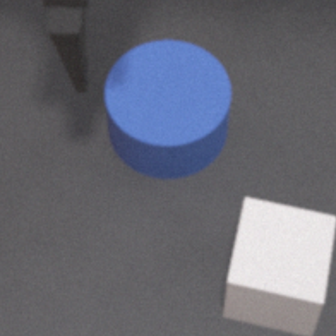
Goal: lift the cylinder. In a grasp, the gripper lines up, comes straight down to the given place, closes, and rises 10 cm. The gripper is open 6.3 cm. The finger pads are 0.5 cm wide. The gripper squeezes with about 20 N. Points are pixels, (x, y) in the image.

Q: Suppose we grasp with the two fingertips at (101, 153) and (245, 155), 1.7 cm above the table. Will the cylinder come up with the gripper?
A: No.
